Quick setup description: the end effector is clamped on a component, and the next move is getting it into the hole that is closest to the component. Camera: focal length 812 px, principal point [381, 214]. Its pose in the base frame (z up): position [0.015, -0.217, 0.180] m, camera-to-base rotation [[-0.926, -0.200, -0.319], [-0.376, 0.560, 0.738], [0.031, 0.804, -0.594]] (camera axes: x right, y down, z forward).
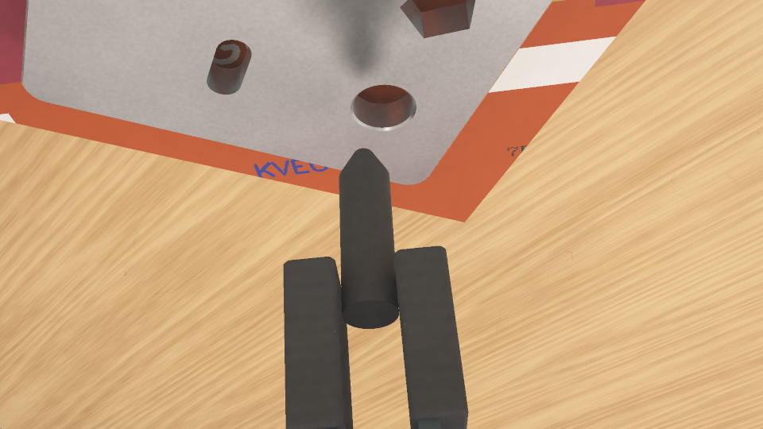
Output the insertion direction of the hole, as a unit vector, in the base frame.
[0.00, 0.00, -1.00]
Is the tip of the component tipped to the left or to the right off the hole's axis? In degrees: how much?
1° left
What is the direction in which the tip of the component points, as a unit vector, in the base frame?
[0.01, 0.01, -1.00]
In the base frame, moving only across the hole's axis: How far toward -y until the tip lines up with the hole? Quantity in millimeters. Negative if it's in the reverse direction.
1.8
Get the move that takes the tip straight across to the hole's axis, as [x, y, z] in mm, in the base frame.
[-3.7, -1.8, 0.0]
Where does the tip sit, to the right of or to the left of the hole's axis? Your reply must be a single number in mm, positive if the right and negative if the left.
-4.1
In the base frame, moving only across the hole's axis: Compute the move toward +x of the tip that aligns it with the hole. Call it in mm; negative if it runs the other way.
-3.7
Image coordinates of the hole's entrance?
[383, 108]
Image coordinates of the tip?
[363, 154]
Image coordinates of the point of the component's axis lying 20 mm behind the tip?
[367, 242]
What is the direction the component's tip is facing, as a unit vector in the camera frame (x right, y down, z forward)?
[-0.05, -0.80, 0.60]
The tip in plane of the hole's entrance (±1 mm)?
no
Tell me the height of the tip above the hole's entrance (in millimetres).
11.4
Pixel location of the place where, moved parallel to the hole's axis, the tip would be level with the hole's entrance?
[362, 110]
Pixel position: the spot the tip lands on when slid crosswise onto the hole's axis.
[385, 153]
